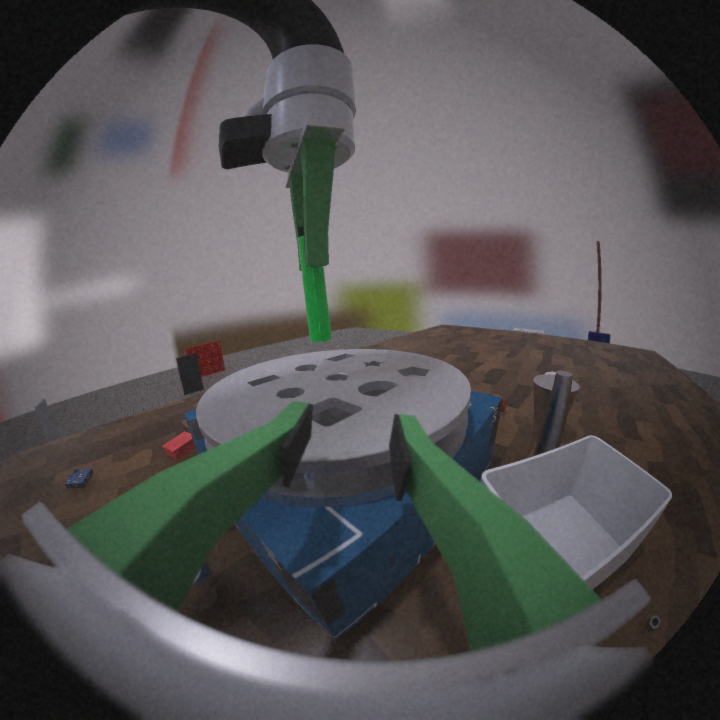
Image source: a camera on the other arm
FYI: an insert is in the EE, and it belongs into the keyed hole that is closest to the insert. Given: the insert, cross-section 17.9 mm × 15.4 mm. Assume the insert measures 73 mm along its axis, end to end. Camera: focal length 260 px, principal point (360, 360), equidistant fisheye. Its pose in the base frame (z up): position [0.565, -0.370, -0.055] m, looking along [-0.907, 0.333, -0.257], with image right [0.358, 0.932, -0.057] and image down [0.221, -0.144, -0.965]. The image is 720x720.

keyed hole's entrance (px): (336, 376)

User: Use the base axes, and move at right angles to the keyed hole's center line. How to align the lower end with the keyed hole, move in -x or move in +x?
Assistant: -x
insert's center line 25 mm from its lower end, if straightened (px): (318, 304)

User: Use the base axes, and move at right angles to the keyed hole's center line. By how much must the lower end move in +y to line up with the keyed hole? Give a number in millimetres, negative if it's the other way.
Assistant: 10.9
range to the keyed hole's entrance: 20.1 cm

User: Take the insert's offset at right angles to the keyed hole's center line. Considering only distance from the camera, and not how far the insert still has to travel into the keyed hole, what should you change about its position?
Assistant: Move it farther from the camera

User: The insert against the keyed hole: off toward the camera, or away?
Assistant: toward the camera

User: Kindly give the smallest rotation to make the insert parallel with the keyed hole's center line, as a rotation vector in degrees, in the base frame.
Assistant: [-3, -1, 0]
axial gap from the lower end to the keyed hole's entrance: 31.3 mm

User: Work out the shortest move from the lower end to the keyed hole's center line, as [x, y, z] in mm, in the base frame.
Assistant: [-6.1, 10.9, 0.0]
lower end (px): (321, 339)

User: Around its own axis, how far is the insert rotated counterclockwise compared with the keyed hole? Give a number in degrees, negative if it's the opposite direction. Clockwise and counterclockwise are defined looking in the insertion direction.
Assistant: -24.0

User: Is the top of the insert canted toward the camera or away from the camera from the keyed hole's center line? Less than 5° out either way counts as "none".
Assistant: none

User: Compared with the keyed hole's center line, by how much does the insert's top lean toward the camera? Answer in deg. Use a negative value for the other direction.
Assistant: 1.3

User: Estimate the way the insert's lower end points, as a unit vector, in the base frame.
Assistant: [-0.01, 0.05, -1.00]

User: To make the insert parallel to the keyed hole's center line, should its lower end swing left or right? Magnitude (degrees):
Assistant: left, 2.6°

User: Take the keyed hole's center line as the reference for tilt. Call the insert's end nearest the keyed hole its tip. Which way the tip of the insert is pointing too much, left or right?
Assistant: It points too much to the right.
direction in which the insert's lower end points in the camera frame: [0.10, 0.95, 0.28]
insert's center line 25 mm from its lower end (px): (316, 304)
